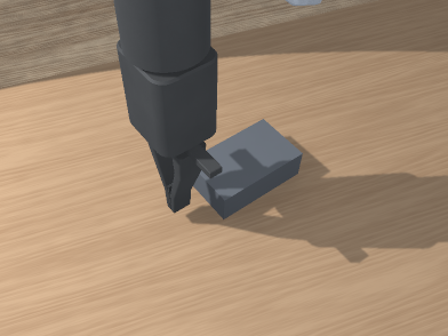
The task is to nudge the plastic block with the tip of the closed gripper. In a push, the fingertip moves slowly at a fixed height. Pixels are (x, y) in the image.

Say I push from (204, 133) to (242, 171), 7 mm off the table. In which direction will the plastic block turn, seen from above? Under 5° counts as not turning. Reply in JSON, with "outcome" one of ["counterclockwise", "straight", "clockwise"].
{"outcome": "straight"}
